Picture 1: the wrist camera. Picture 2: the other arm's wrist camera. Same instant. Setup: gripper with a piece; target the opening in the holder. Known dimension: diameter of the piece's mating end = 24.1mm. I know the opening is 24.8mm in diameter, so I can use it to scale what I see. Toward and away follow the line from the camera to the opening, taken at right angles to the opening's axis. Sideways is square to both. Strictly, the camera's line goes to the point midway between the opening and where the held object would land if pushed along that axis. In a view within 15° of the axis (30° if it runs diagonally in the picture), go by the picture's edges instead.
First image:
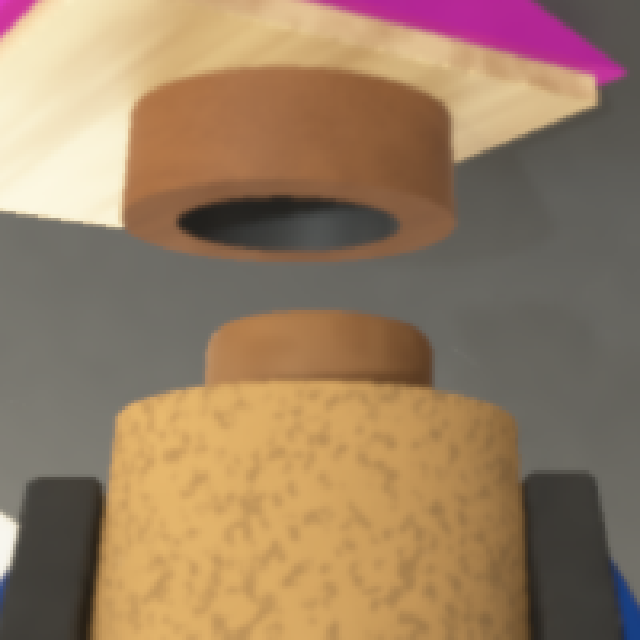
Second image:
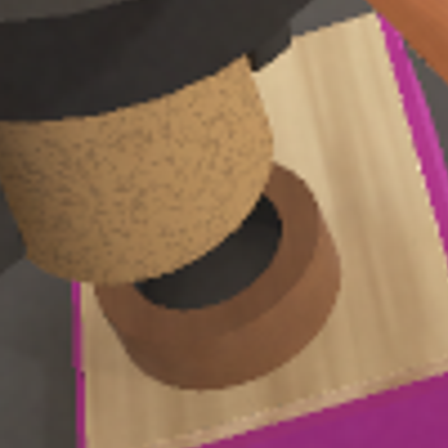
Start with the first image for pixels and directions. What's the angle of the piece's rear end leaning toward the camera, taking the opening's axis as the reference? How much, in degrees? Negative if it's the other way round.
5

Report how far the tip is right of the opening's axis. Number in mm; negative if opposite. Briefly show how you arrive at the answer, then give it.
Tip at [321, 340], opening at [289, 226]
Gap along the axis ≈ 11.7 mm
Pushed straight in, it lands at [323, 230]
Its miss has a component of 34.5 px right
Scale that way ≈ 9.0 px/mm
Offset = 34.5 / 9.0 = 3.8 mm
=> 3.8
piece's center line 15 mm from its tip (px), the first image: [316, 496]
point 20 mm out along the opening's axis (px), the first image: [281, 423]
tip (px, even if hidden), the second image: [153, 205]
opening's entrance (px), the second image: [205, 245]
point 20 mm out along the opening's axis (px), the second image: [160, 157]
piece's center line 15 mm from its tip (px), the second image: [123, 140]
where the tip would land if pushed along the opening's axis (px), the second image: [179, 255]

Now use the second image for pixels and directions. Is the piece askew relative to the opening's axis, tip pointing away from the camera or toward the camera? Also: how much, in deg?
5 degrees away

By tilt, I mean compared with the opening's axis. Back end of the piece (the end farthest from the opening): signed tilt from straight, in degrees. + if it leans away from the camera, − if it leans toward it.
-5°
